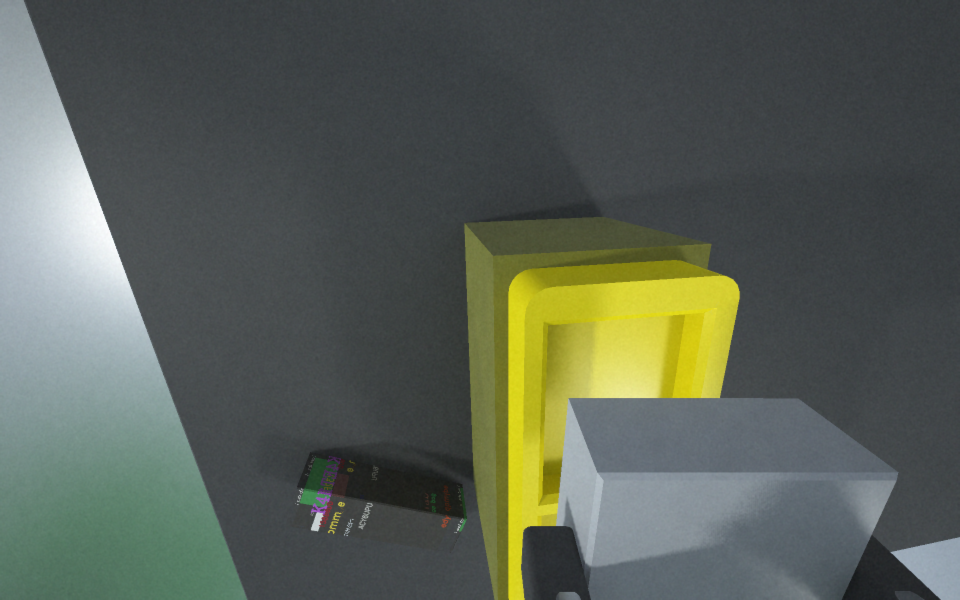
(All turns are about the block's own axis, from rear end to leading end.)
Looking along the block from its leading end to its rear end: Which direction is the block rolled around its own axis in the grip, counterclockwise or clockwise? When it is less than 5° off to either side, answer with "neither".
neither
